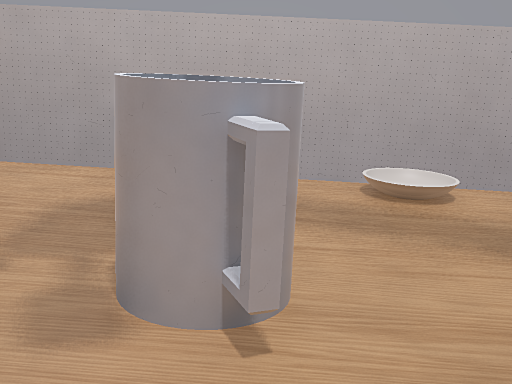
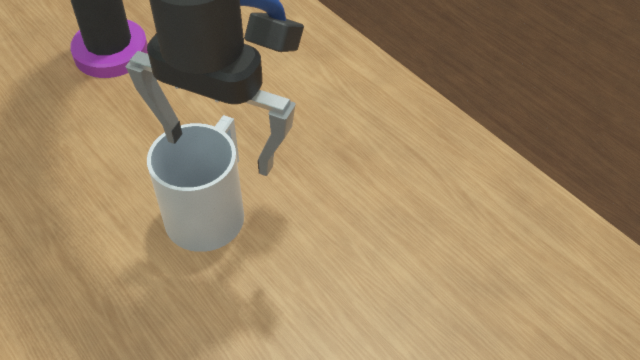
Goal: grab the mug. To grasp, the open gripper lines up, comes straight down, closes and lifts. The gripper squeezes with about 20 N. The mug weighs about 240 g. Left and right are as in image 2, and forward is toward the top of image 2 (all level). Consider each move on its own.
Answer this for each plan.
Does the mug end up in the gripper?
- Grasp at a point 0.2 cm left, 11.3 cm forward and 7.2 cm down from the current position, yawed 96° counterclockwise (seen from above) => No.
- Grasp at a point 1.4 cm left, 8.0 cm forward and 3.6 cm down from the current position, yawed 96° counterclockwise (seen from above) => No.
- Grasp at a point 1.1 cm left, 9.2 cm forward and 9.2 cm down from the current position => Yes.
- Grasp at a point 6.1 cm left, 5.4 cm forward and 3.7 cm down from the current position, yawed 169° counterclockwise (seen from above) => No.
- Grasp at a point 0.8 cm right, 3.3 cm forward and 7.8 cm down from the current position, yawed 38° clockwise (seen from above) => No.
